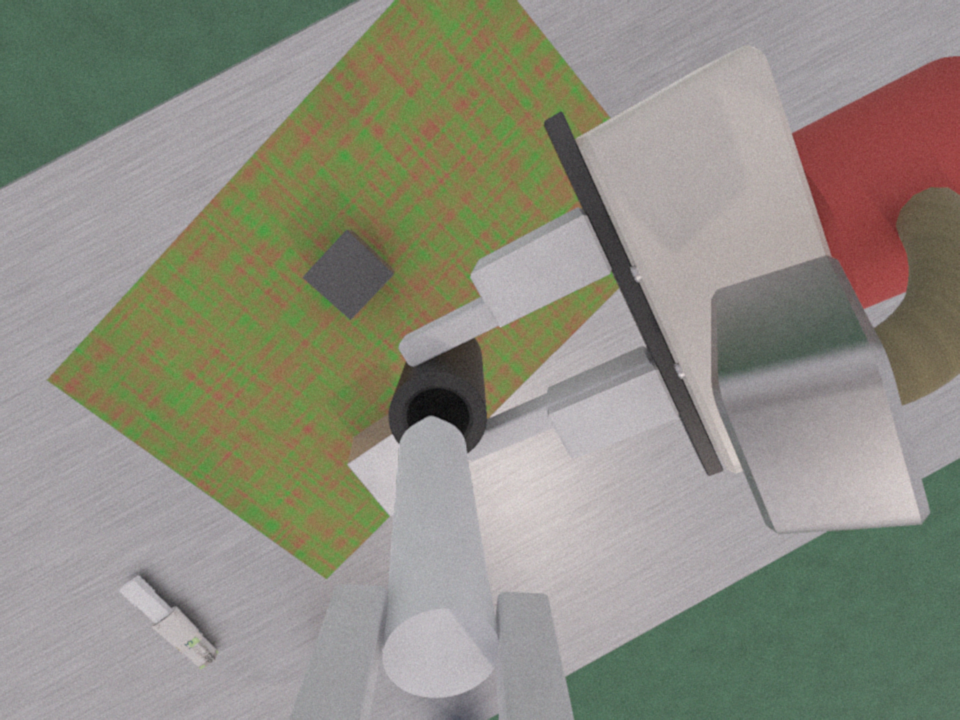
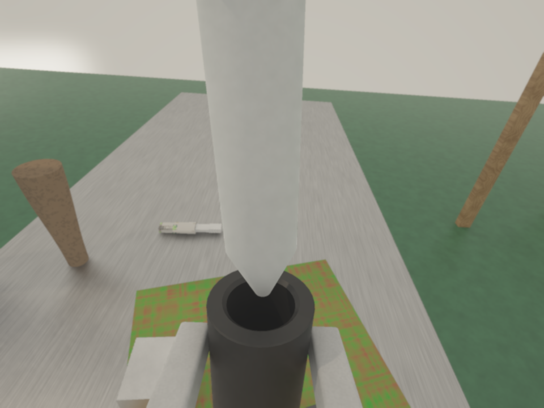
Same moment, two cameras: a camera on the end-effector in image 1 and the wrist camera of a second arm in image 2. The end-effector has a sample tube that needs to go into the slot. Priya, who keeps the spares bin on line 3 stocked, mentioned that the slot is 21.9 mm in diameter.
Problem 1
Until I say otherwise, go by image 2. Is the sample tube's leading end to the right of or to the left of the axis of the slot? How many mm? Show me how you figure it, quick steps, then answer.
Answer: Tip at [262, 290], slot at [261, 299]
Gap along the axis ≈ 1.7 mm
Pushed straight in, it lands at [262, 294]
Its miss has a component of 1.3 px to the right
Scale that way ≈ 3.12 px/mm
Offset = 1.3 / 3.12 = 0.4 mm
=> 0.4 mm right
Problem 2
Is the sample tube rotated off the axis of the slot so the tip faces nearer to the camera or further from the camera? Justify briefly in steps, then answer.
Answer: Tip at [262, 290]
50 mm back along its center line: [256, 138]
If it were straight, that would be at [270, 135]
The difference has a component of 3.3 px nearer to the camera
At about 0.98 px/mm, that's 3.3 / 0.98 = 3.4 mm
Its tail end leans asin(3.4 / 50) = 4° that way, so its tip points further from the camera
=> further
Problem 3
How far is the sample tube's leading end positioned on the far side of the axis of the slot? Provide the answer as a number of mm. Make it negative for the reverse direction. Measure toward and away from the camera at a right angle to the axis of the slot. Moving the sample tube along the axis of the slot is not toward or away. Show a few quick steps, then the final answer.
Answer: Image 2: tip at [262, 290], slot at [261, 299]
Image 1: tip at [431, 423], slot at [437, 419]
Let g be the gap along the axis, d the offset away from image 2's camera, and s the offset to the right in image 2
s ≈ 0.4 mm
In image 2 it looks 2.8 mm out along the axis: 0.72 g + 0.7 d = 2.8
In image 1 it looks -2.0 mm across the axis (right is positive): -0.8 d - 0.6 s = -2.0
Solving: g = 1.8 mm, d = 2.2 mm
=> 2.2
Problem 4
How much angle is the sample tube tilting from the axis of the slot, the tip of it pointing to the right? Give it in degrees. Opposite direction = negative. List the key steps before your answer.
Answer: Tip at [262, 290]
50 mm back along its center line: [256, 138]
If it were straight, that would be at [270, 135]
The difference has a component of 12.9 px to the left
At about 4.14 px/mm, that's 12.9 / 4.14 = 3.1 mm
Its tail end leans asin(3.1 / 50) = 4° that way, so its tip points to the right
=> 4
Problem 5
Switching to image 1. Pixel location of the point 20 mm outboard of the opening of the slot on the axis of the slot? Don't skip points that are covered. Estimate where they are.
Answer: [434, 446]
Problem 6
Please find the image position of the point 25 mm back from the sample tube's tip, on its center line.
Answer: [432, 460]
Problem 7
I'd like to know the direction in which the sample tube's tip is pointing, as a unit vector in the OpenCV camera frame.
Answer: [-0.11, -0.33, 0.94]
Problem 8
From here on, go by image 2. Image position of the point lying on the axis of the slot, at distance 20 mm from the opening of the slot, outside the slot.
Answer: [263, 247]
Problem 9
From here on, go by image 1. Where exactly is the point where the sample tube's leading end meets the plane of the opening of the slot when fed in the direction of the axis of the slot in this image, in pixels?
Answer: [431, 421]
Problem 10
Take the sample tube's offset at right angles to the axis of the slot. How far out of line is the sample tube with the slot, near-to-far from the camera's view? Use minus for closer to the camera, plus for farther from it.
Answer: +1.0 mm
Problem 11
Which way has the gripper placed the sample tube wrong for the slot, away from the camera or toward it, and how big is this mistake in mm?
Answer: Away from the camera, 1.0 mm.
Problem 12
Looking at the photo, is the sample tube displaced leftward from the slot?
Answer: Yes
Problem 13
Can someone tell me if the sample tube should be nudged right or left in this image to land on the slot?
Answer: It should be nudged right.
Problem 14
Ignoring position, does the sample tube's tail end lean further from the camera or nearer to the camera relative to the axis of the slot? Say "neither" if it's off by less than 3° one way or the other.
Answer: neither
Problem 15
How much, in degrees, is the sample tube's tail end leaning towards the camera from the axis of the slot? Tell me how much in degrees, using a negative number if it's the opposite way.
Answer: 0
